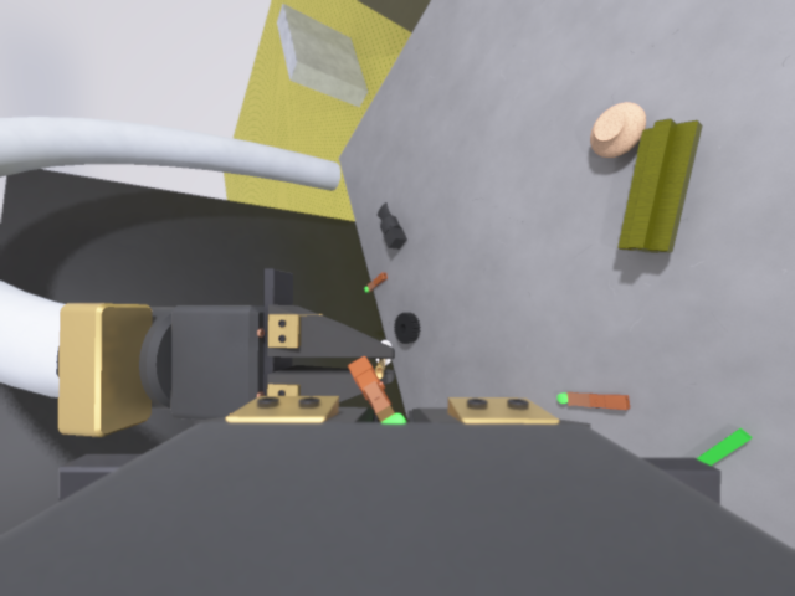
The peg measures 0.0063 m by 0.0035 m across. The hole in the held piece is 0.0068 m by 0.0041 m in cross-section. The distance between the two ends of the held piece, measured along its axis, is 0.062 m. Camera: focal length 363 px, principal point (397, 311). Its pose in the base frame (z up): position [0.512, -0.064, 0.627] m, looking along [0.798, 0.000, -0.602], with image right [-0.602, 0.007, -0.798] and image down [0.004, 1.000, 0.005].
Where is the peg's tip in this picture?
(379, 372)
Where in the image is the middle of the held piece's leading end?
(362, 370)
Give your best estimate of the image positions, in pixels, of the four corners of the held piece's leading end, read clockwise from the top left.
(347, 365), (364, 355), (376, 375), (359, 386)
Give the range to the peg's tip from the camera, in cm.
17.6 cm
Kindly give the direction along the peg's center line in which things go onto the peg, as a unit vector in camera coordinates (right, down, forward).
[-0.01, 0.00, 1.00]
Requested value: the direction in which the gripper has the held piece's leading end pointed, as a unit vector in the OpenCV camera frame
[-0.28, -0.18, 0.94]
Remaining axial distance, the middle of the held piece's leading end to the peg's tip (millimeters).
Can't tell exactly when looking along the axis: probably 3 to 22 mm. A look from the side would settle it.
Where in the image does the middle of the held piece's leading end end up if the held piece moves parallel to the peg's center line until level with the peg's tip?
(363, 367)
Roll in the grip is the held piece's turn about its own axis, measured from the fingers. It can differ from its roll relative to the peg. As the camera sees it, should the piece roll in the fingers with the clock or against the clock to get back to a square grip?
with the clock
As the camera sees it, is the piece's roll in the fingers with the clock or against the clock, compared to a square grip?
against the clock
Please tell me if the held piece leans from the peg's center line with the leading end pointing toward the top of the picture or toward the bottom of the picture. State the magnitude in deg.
up, 10.5°
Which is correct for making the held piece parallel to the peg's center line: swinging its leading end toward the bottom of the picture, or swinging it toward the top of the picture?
down
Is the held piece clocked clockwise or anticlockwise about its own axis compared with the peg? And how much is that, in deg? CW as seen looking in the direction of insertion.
anticlockwise, 29.0°
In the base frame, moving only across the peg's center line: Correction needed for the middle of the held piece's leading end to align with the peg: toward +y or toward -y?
+y
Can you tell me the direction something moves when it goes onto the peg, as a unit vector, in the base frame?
[0.80, 0.00, -0.60]
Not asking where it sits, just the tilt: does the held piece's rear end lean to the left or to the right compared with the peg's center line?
right
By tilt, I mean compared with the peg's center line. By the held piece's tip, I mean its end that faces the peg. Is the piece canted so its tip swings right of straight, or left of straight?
Left
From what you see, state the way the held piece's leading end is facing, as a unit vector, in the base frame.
[0.92, -0.18, -0.35]
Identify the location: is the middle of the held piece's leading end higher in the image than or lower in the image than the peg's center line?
higher
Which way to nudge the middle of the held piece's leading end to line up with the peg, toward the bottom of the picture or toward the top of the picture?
down
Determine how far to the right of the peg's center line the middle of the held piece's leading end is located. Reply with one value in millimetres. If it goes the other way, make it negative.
-7.4
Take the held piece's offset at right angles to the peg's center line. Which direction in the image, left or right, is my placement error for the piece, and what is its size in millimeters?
Left, 7.4 mm
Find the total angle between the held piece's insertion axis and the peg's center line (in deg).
18.9°
